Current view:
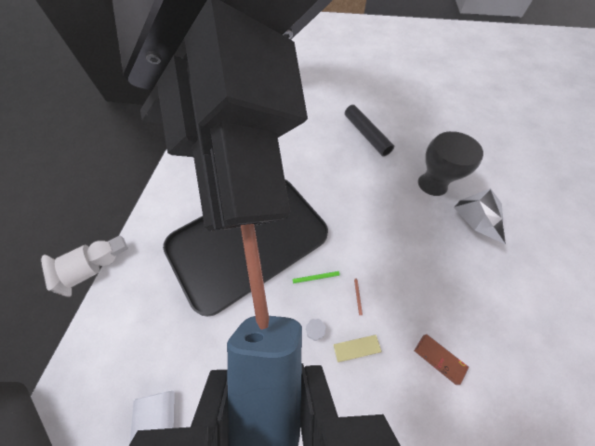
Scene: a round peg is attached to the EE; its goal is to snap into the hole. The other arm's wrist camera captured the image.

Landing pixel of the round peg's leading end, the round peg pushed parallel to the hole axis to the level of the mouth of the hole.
(264,333)
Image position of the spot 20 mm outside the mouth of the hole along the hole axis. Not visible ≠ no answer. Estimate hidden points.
(254,277)
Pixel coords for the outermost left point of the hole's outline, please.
(245,337)
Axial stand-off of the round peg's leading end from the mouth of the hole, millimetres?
2.1 mm
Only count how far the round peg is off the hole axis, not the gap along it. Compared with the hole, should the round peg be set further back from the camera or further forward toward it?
Further forward
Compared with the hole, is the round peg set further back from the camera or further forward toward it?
Further back
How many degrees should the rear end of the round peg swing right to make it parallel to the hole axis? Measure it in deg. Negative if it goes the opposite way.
9
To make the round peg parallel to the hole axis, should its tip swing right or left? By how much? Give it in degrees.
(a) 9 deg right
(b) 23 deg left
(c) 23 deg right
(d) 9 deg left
d
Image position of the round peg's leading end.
(264,327)
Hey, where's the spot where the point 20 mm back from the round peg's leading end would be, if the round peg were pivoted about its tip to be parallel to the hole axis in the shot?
(264,269)
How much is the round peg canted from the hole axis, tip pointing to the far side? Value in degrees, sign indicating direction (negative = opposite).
-10
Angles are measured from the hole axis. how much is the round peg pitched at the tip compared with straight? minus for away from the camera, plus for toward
+10°
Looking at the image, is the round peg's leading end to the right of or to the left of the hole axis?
Right
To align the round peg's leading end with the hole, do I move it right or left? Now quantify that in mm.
3.2 mm left
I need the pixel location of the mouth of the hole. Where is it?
(254,336)
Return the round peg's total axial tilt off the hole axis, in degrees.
14
